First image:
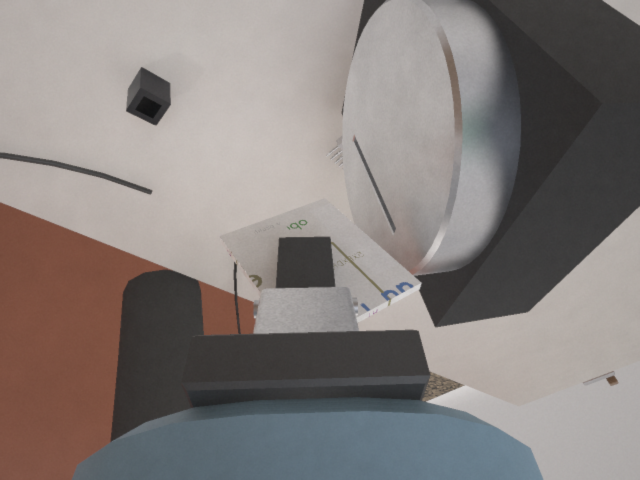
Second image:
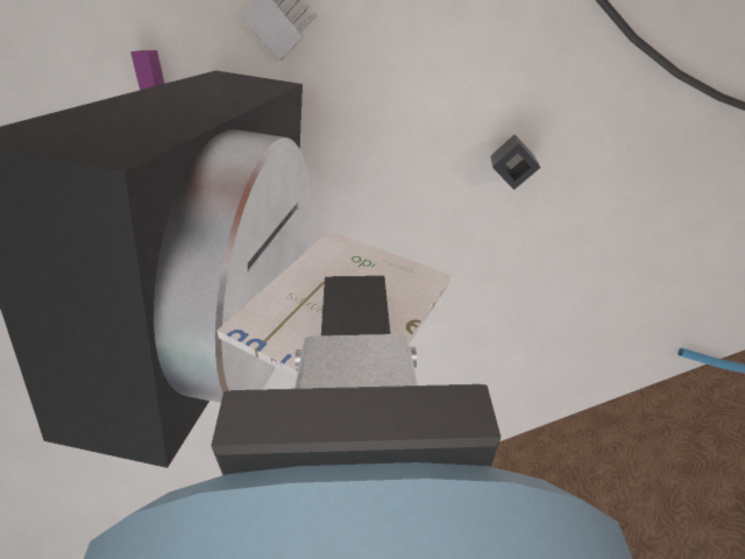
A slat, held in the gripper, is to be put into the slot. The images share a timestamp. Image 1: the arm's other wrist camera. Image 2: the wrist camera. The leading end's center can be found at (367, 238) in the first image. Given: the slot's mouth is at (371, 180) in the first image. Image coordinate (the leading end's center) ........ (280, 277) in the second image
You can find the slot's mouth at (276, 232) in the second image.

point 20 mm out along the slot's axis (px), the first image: (327, 183)
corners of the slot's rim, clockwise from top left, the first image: (354, 135), (395, 228), (392, 234), (352, 141)
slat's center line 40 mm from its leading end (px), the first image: (274, 279)
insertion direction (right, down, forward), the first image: [0.96, -0.10, 0.25]
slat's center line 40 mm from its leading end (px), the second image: (391, 324)
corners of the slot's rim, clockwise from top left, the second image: (298, 202), (297, 209), (248, 273), (247, 263)
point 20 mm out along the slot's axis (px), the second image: (328, 242)
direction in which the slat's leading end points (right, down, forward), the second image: [-0.87, -0.34, 0.35]
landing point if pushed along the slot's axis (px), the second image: (245, 271)
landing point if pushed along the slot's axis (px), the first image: (395, 235)

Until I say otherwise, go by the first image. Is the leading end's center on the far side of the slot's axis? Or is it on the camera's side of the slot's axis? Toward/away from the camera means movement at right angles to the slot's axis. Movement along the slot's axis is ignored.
camera's side

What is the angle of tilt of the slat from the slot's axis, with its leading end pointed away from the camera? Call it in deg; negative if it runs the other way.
14

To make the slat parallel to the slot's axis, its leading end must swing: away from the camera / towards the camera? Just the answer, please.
towards

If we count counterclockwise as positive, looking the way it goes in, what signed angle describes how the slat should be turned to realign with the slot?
-11°

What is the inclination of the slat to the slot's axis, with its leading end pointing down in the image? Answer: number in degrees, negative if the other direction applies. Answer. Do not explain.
-14

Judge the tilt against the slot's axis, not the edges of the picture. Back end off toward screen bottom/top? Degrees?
Toward screen bottom, 14°

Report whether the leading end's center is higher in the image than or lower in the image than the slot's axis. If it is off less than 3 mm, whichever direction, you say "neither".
lower

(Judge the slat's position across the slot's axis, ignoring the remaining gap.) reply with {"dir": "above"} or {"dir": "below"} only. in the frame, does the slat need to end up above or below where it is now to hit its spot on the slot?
{"dir": "above"}

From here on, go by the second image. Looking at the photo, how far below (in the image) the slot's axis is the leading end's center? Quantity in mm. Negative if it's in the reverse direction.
14.9

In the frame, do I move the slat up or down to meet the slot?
up
